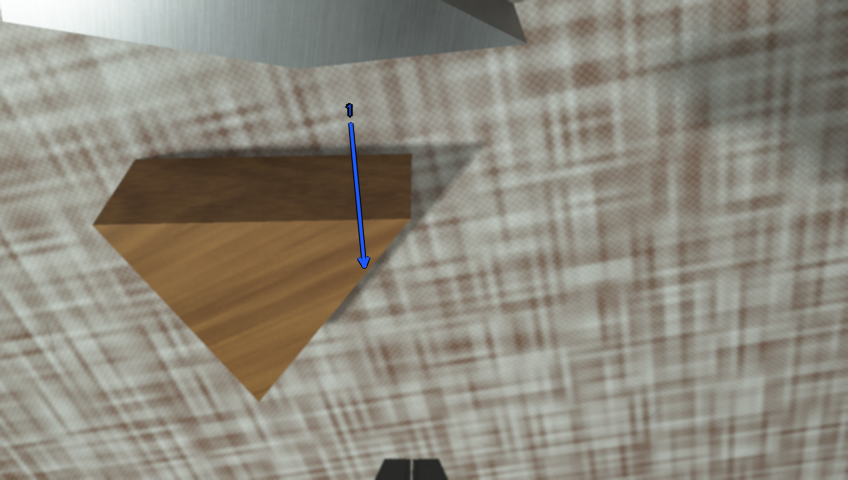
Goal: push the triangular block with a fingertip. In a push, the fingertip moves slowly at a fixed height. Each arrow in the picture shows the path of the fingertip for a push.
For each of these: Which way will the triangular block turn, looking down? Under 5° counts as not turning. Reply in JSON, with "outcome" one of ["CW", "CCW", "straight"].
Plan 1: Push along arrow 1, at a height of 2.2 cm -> {"outcome": "CW"}
